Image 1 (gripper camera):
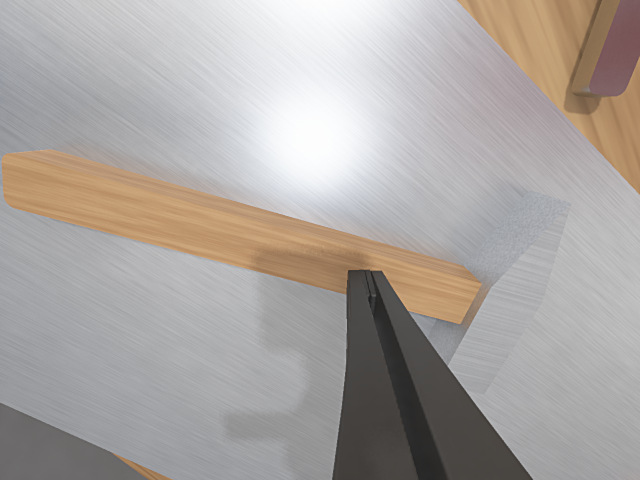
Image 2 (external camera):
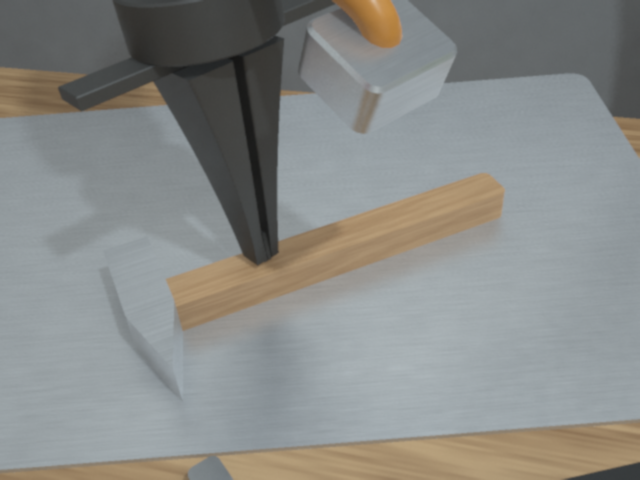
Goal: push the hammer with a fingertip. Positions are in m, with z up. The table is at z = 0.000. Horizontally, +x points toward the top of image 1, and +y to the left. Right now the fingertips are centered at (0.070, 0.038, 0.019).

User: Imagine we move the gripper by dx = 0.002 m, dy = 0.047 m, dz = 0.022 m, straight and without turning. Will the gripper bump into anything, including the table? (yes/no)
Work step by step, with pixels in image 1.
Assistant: Path of the gripper's tip: (363, 280) to (232, 308)
Height above the table: 0.019 m to 0.042 m
Nothing is in the way.
Answer: no

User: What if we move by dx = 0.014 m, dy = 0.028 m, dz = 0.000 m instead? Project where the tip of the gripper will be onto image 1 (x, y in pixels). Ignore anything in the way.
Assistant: (293, 248)
